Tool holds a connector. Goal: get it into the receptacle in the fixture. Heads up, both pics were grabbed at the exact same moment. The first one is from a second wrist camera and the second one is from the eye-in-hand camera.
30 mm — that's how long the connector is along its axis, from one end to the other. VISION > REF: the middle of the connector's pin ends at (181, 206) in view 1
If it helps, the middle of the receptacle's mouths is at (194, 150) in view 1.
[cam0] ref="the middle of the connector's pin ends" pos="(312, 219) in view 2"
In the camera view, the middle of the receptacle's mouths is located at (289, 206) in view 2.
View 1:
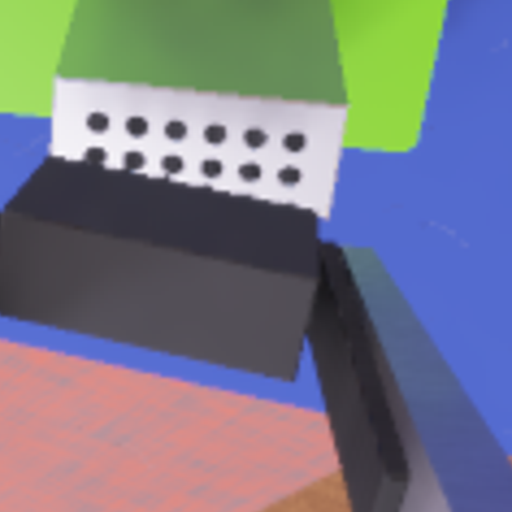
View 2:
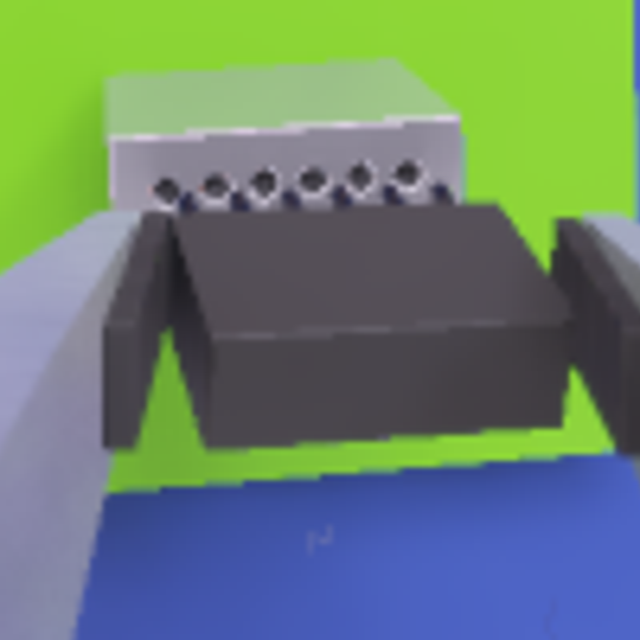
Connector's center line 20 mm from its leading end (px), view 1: (160, 262)
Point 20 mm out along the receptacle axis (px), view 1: (188, 236)
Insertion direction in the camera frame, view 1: [0.09, -0.47, 0.88]
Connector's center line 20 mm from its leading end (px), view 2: (363, 323)
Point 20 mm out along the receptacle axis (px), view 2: (313, 254)
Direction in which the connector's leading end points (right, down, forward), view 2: [-0.20, -0.38, 0.90]
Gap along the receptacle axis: 11.7 mm
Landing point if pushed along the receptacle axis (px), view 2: (298, 193)
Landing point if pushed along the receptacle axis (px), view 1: (185, 158)
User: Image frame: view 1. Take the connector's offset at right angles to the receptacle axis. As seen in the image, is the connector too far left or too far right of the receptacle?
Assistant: Too far left
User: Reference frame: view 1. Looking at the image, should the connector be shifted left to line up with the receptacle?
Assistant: No
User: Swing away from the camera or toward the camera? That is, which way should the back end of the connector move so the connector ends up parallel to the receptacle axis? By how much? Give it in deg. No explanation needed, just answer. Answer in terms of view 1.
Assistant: Away, 15 deg
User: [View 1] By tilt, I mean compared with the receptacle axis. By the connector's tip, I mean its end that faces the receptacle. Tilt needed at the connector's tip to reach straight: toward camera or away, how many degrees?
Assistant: Toward, 15°
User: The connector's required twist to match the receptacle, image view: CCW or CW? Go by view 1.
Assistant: CCW
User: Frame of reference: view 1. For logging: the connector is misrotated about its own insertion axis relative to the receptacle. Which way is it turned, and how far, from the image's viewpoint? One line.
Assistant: clockwise 4 degrees
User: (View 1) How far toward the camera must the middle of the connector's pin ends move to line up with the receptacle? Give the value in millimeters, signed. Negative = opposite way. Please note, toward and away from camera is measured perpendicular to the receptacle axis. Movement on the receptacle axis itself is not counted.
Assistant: 1.3
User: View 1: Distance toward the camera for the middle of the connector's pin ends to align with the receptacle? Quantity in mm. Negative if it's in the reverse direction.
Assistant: 1.3
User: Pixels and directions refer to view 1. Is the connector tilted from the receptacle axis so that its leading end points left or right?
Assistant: Right
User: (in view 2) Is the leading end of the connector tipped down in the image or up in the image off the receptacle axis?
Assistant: Up
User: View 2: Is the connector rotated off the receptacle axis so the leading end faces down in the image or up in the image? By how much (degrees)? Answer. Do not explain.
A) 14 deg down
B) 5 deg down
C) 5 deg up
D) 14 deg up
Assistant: D
